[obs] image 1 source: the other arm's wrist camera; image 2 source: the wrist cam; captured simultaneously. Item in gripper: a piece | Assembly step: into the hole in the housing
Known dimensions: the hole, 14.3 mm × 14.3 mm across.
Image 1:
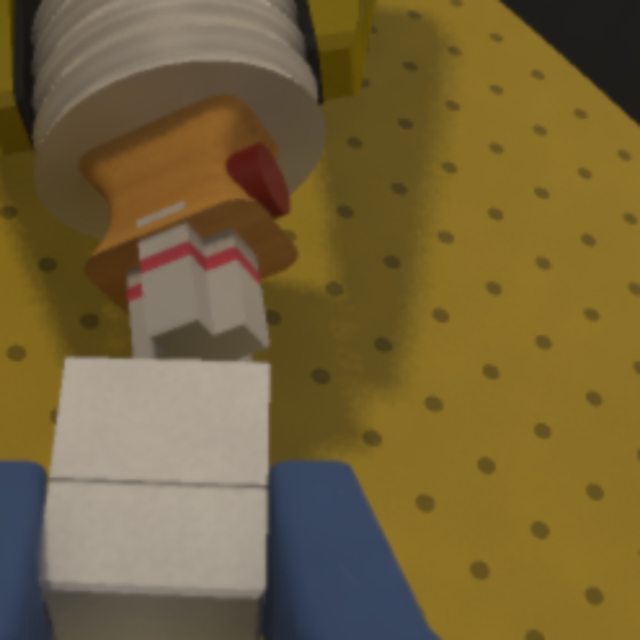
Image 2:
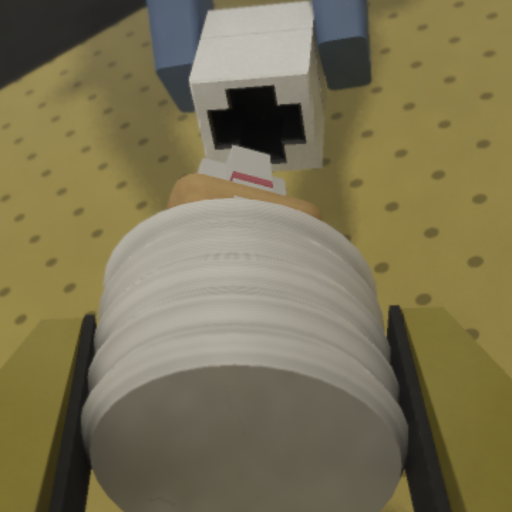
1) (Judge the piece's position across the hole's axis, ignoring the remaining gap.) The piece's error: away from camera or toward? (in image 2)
Away from the camera.
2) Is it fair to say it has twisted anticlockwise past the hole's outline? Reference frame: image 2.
No
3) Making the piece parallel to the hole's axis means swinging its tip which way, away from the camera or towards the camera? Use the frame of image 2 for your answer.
Towards
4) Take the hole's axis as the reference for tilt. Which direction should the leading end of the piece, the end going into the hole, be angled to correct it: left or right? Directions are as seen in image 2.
right
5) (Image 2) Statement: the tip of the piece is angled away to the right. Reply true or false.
false
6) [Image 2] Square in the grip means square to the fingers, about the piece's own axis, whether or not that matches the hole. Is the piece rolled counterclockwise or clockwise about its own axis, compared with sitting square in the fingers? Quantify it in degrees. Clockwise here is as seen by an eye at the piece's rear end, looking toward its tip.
20° clockwise
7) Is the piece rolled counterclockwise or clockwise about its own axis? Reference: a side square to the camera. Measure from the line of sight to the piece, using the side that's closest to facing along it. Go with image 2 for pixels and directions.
Clockwise
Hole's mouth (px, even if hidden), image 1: (170, 414)
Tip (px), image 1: (202, 355)
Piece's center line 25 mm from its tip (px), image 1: (181, 178)
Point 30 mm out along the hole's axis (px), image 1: (186, 197)
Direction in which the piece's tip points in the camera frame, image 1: [0.08, 0.86, -0.51]
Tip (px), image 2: (237, 183)
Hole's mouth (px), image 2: (256, 127)
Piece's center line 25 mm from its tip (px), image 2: (240, 284)
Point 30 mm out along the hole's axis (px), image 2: (236, 252)
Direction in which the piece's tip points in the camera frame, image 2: [-0.01, -0.54, 0.84]
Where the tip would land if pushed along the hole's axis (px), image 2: (244, 145)
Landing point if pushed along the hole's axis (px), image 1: (197, 434)
